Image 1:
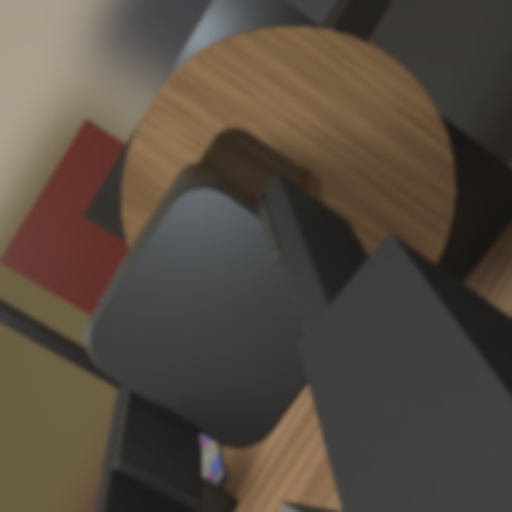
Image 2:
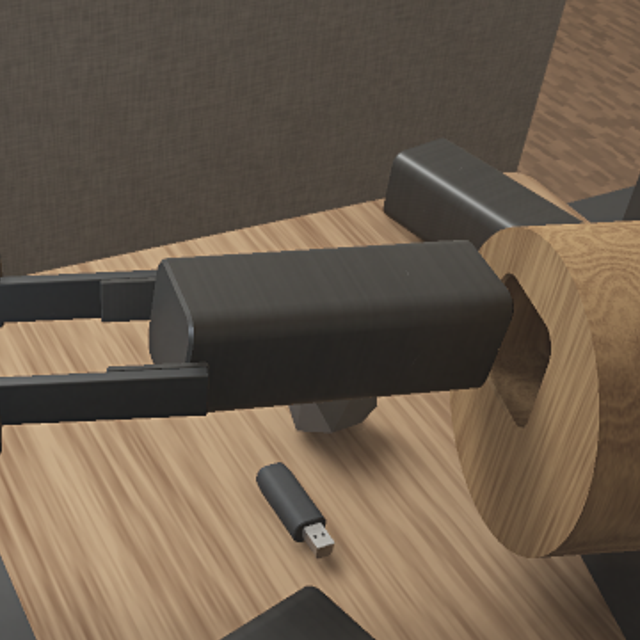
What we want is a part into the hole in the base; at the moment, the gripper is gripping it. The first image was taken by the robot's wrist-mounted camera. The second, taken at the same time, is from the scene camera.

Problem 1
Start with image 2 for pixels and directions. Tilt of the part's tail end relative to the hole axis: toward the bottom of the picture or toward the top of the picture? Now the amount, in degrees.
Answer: 1 deg down
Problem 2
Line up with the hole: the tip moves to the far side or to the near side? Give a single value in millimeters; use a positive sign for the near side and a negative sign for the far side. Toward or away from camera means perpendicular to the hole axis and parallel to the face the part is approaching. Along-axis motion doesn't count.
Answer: 8.1
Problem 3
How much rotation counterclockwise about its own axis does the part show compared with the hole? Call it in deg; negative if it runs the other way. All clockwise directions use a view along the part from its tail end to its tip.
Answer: -1
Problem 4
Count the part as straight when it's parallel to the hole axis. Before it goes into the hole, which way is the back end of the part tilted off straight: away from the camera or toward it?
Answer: The back end is tilted 7° toward the camera.
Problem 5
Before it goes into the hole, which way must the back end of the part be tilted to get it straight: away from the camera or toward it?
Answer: The back end must be tilted 7° away from the camera.
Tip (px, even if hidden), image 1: (209,241)
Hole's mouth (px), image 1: (246,206)
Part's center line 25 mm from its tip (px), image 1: (211,253)
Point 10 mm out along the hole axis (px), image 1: (248,213)
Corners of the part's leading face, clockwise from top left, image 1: (193,157), (291,226), (224,321), (127,257)
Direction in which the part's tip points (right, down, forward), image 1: [-0.04, -0.23, 0.97]
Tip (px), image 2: (473,313)
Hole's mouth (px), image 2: (513,351)
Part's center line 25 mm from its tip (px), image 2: (407,318)
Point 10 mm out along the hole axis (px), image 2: (485,353)
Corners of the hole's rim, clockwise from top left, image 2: (506,266), (554,341), (520,437), (478,360)
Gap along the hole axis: 10.1 mm
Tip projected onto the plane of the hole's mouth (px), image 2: (501,312)
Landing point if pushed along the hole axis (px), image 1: (208,233)
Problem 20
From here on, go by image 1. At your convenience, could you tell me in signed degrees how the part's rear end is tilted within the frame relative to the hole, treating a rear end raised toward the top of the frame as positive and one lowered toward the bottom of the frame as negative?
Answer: +8°
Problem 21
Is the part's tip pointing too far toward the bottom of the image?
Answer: Yes
